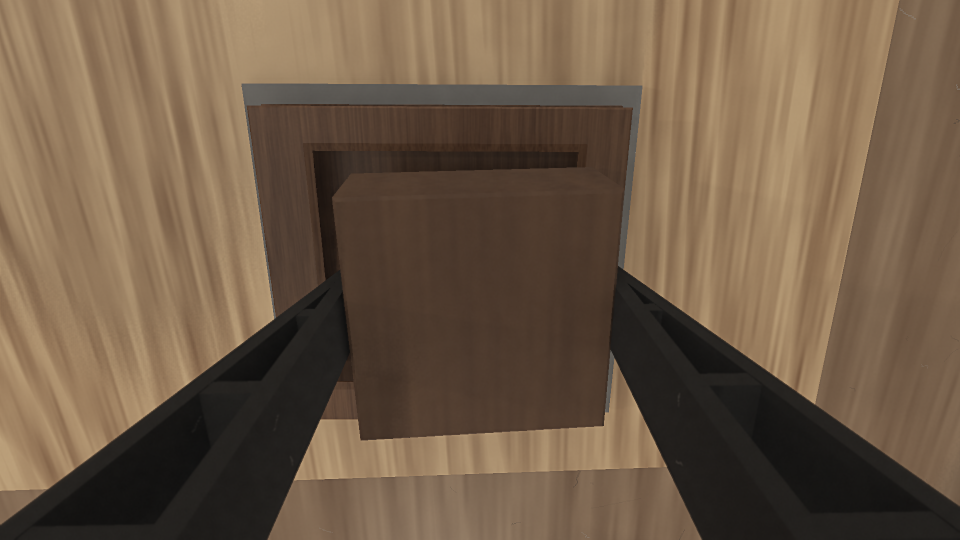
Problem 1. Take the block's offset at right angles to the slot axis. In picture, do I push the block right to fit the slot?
No
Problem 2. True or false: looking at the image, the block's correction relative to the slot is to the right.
False
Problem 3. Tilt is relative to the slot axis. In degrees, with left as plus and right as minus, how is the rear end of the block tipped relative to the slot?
-4°
